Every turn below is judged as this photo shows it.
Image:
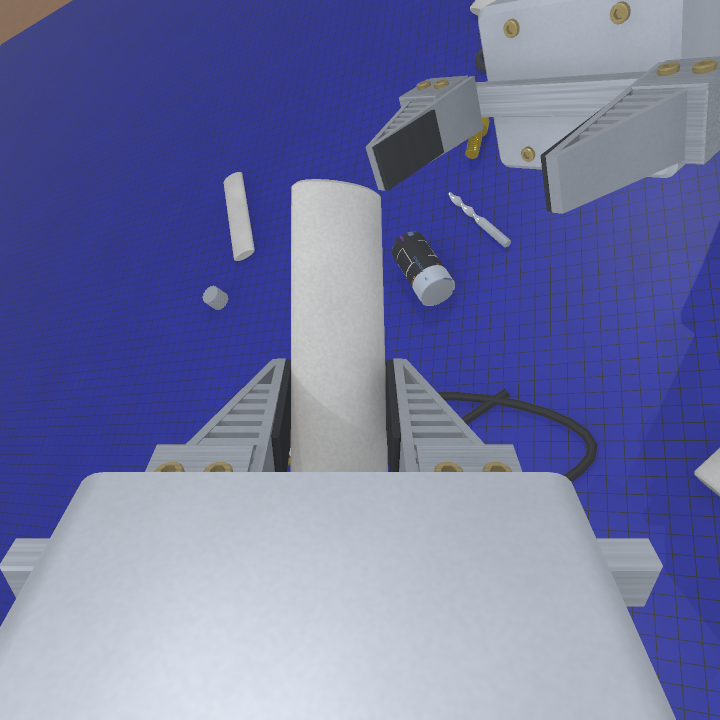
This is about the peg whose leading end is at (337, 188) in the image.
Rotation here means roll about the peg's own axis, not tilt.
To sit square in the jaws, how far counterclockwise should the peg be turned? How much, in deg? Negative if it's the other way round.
20
